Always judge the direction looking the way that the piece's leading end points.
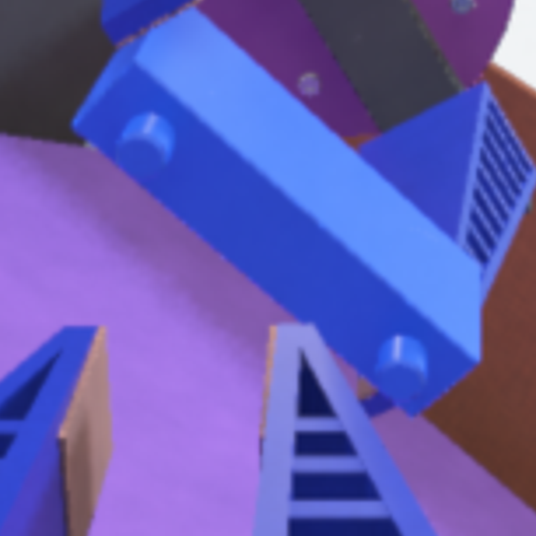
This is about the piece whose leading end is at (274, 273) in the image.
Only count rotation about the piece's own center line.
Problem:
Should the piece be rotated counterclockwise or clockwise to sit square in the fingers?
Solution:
Counterclockwise
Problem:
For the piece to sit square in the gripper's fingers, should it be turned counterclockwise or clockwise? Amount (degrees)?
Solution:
16° counterclockwise
